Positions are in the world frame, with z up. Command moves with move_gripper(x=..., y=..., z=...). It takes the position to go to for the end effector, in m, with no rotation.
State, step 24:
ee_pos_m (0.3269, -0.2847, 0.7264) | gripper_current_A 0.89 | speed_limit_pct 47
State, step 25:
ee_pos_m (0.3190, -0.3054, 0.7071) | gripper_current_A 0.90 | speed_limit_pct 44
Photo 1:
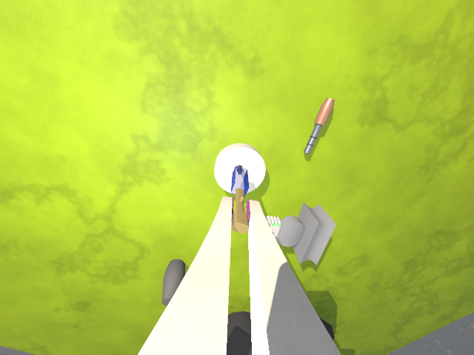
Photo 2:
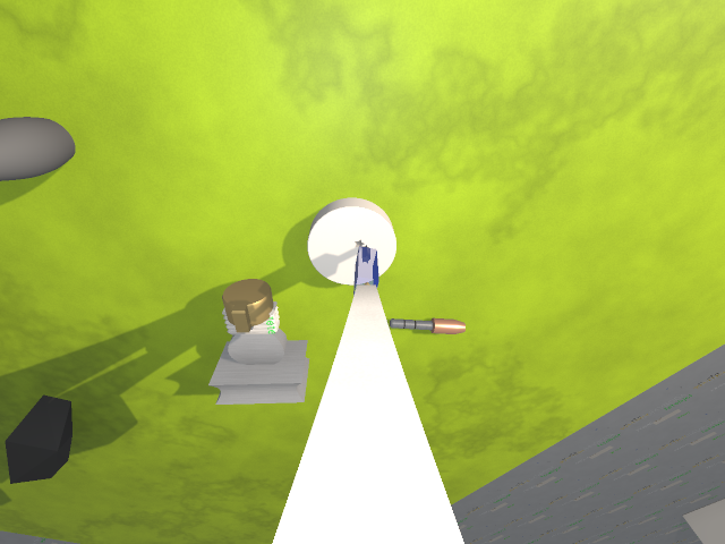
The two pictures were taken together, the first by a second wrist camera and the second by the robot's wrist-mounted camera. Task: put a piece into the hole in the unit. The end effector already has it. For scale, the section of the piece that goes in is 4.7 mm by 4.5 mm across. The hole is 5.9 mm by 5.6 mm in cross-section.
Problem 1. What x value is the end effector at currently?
0.3190 m
